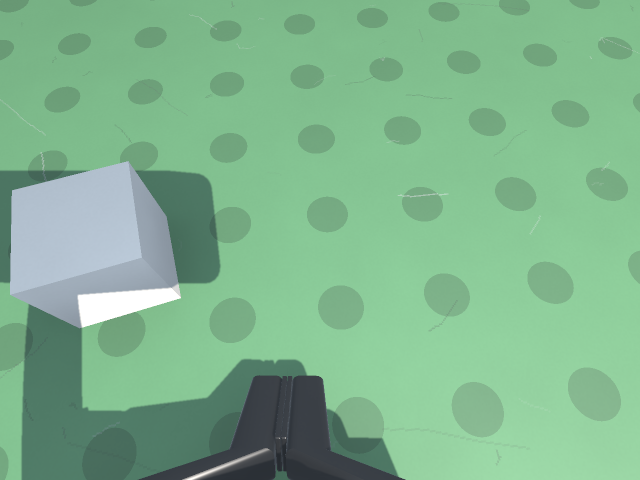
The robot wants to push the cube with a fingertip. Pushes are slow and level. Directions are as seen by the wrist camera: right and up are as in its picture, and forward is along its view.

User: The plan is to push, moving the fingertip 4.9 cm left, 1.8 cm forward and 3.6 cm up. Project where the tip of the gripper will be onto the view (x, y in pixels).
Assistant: (138, 258)

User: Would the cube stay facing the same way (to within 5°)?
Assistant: No.

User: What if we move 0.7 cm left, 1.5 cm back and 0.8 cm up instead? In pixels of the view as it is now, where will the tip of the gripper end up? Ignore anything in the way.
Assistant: (255, 382)

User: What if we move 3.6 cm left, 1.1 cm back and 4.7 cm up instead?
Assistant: (138, 218)

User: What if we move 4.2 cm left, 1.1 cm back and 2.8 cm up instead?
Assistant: (114, 292)
